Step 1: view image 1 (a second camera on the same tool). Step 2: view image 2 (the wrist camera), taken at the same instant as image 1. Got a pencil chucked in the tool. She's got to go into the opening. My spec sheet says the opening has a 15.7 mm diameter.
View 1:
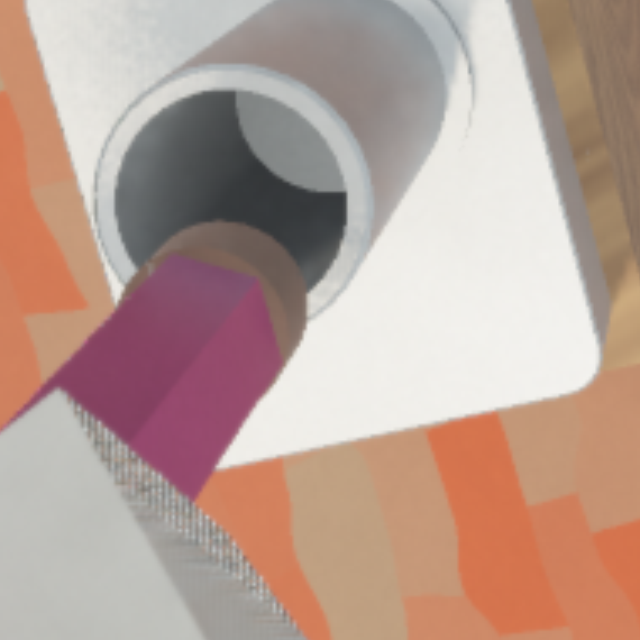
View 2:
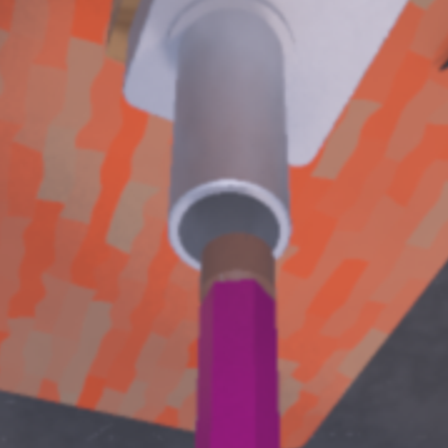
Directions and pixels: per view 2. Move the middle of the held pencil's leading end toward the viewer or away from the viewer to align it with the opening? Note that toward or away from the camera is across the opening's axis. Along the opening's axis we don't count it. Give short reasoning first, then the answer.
View 2: leading end at (237, 256), opening at (229, 233)
View 1: leading end at (226, 300), opening at (229, 206)
Let g be the gap along the axis, d the offset away from view 2's camera, and s the offset to the right in view 2
s ≈ 1.2 mm
In view 2 it looks 3.2 mm out along the axis: 0.67 g + 0.74 d = 3.2
In view 1 it looks 4.0 mm across the axis (right is positive): -0.99 d - 0.15 s = 4.0
Solving: g = 9.4 mm, d = -4.2 mm
Answer: away
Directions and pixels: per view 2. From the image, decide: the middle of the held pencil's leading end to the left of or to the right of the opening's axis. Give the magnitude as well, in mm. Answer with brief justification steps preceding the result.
Leading end at (237, 256), opening at (229, 233)
Gap along the axis ≈ 9.4 mm
Pushed straight in, it lands at (237, 211)
Its miss has a component of 8.3 px to the right
Scale that way ≈ 6.64 px/mm
Offset = 8.3 / 6.64 = 1.3 mm
Answer: right, 1.3 mm
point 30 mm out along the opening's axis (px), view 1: (123, 318)
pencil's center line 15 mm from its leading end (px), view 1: (175, 364)
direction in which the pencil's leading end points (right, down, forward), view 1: [0.29, -0.26, 0.92]
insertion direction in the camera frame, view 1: [0.29, -0.26, 0.92]
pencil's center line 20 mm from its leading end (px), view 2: (237, 364)
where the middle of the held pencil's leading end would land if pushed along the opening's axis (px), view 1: (254, 266)
